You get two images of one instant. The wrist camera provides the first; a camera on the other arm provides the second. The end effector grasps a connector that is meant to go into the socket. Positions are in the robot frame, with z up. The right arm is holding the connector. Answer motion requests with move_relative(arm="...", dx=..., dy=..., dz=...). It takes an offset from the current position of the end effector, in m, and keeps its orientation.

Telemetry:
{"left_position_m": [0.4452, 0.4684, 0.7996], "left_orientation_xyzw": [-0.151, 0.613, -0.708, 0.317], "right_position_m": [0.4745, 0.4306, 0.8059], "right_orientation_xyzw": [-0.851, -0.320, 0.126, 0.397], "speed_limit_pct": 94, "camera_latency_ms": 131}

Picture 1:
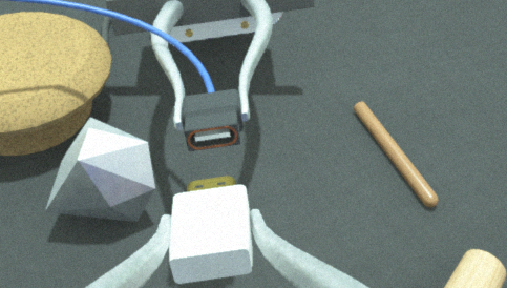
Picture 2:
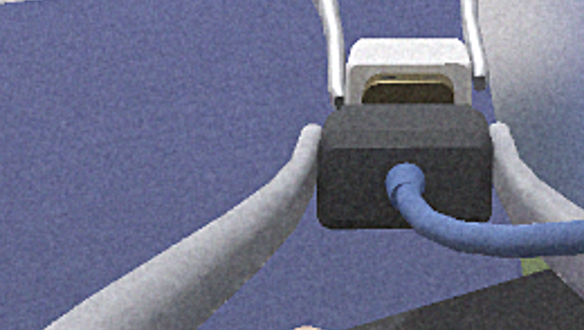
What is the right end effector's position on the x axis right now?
0.4745 m
